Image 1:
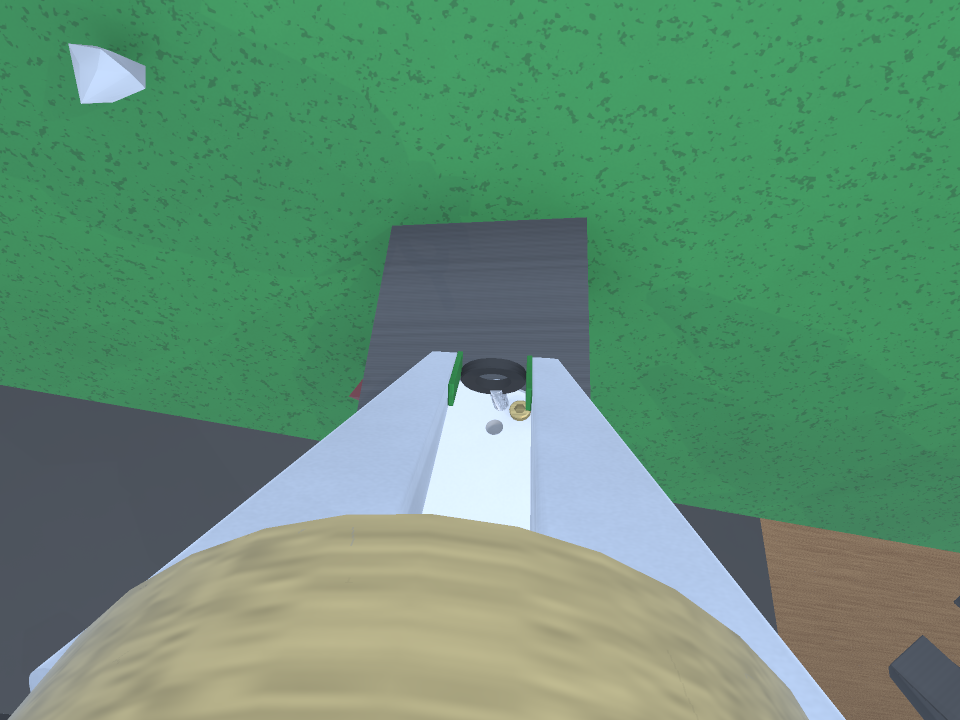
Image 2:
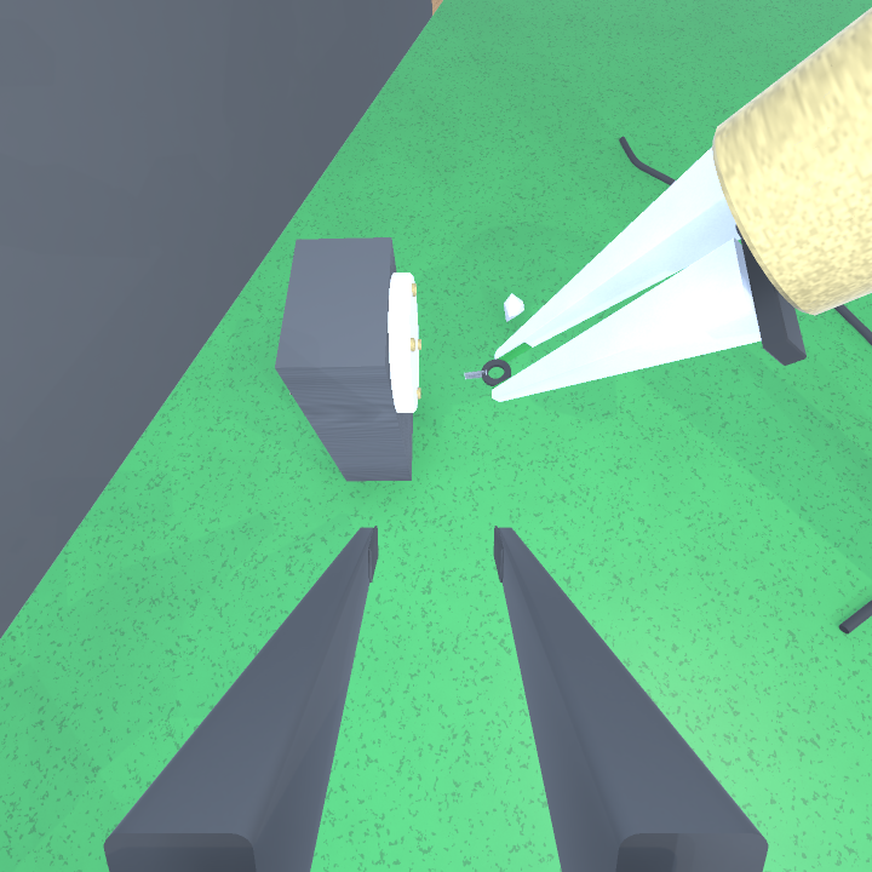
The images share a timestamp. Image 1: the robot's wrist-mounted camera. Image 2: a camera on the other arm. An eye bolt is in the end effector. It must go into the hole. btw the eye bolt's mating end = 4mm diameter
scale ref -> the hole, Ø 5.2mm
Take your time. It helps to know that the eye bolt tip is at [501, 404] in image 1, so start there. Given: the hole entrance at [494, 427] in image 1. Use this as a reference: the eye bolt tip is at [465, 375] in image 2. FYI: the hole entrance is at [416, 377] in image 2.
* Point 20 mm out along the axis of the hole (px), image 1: [486, 388]
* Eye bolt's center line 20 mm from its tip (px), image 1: [491, 370]
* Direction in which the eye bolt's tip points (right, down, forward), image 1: [0.14, 0.45, 0.88]
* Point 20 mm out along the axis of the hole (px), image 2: [453, 376]
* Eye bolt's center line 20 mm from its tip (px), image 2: [503, 371]
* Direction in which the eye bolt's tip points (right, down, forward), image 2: [-0.98, 0.08, 0.17]
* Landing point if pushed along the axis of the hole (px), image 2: [415, 376]
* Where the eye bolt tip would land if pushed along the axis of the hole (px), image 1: [510, 454]
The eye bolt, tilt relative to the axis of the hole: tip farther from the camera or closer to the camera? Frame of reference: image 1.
Farther
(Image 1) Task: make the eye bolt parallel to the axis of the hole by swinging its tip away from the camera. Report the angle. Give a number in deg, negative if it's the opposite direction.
-9
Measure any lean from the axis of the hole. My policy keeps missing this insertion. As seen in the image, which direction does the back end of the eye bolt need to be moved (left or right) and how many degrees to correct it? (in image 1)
Right, 2 degrees
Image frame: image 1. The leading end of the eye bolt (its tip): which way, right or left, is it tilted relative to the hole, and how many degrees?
Right, 2°
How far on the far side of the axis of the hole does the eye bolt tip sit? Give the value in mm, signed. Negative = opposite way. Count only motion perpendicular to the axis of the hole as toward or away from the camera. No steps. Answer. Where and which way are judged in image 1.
-10
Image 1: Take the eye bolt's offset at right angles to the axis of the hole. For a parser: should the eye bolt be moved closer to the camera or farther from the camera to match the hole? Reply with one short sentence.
It should be moved farther from the camera.
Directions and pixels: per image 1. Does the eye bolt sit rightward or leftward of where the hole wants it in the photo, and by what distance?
Rightward, 3 mm
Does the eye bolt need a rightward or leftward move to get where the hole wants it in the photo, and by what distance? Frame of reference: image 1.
Leftward, 3 mm
